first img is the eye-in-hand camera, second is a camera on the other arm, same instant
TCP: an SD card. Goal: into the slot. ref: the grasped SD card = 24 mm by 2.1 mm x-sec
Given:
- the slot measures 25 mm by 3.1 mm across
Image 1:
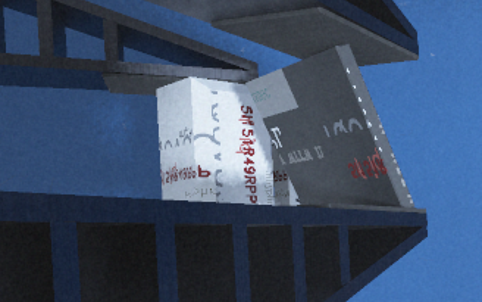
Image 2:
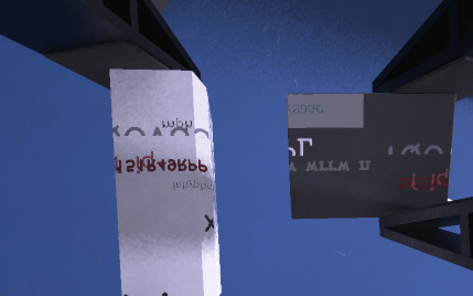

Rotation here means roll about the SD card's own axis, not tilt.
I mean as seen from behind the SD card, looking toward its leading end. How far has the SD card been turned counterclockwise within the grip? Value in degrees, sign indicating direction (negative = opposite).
+23
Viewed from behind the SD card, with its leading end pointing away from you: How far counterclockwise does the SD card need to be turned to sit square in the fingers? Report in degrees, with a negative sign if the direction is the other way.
-23
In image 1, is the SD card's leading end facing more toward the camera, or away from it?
Away
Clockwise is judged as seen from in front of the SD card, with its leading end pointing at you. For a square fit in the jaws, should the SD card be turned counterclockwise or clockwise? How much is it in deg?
Counterclockwise, 23°
